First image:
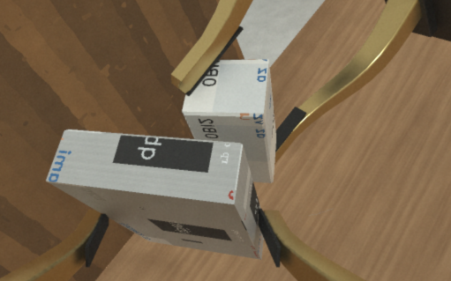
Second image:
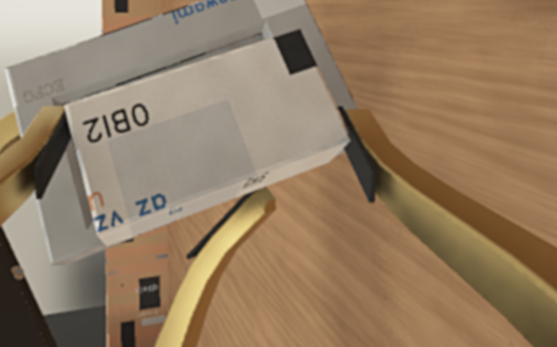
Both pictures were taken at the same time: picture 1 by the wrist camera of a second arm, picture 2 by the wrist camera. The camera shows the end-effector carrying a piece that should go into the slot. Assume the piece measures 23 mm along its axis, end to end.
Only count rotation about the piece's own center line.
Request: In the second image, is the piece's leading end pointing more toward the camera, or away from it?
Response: Away
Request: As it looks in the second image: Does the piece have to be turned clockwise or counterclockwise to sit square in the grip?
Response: Clockwise
